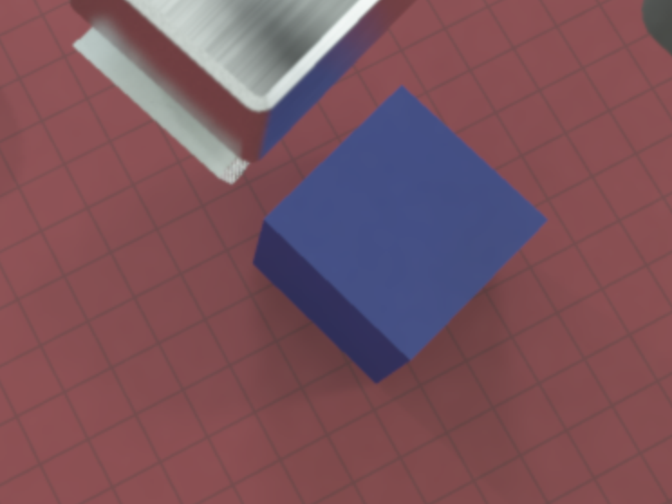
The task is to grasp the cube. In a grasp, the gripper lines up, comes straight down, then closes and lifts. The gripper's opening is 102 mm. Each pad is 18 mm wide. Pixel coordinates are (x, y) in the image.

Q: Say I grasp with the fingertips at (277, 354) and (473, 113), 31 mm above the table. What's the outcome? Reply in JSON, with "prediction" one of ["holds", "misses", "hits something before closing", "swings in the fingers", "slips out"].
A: {"prediction": "holds"}
